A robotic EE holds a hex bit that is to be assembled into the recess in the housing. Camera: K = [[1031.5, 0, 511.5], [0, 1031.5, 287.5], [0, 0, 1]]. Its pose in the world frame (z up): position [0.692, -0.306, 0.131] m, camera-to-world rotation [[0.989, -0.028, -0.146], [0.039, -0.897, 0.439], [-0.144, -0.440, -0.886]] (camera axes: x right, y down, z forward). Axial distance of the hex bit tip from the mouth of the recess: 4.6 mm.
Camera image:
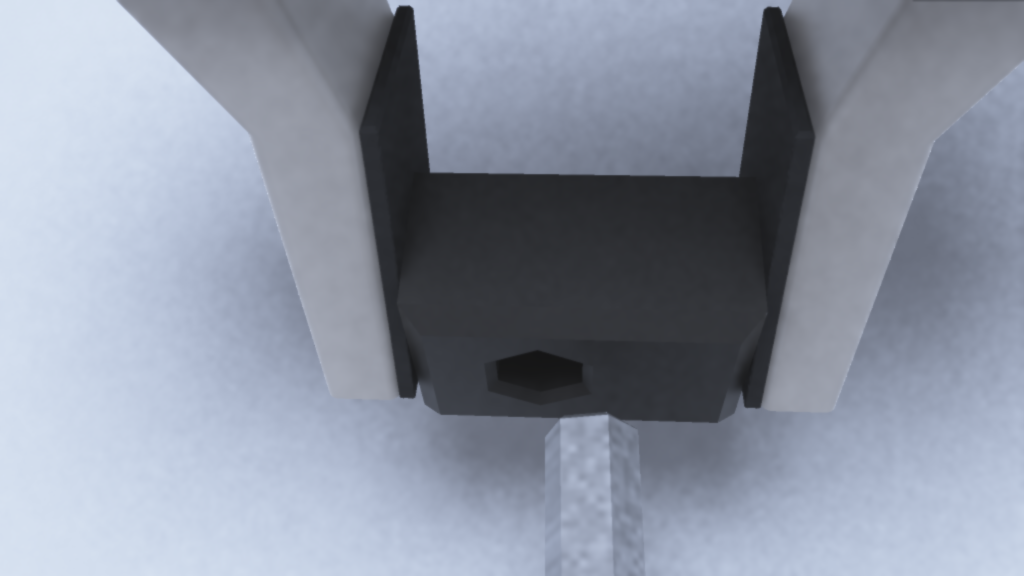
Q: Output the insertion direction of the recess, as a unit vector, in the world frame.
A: [0.00, 1.00, -0.10]
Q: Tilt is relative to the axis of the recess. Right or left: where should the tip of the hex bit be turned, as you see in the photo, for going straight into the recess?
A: right
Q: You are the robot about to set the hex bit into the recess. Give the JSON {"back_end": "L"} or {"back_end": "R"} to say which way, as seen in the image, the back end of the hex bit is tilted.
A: {"back_end": "R"}
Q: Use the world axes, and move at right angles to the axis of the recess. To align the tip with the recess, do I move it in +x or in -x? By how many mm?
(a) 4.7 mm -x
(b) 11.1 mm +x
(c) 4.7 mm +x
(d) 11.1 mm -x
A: a
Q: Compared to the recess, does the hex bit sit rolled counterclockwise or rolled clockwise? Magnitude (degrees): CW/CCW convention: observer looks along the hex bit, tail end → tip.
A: Clockwise, 19 degrees
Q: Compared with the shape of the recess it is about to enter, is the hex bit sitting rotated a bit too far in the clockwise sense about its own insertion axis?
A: Yes
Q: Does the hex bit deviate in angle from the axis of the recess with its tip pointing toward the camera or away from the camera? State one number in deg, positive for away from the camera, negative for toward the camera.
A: 0
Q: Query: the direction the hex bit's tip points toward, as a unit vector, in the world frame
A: [-0.04, 0.99, -0.10]
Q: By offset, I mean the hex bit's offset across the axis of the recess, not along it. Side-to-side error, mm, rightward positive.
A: 4.8 mm
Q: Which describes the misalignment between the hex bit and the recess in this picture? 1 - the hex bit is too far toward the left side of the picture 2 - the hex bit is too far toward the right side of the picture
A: 2
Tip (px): x=590, y=428
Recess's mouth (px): x=539, y=379
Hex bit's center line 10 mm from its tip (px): x=593, y=539
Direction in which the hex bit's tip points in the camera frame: [0.02, -0.85, 0.53]
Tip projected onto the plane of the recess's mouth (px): x=591, y=381
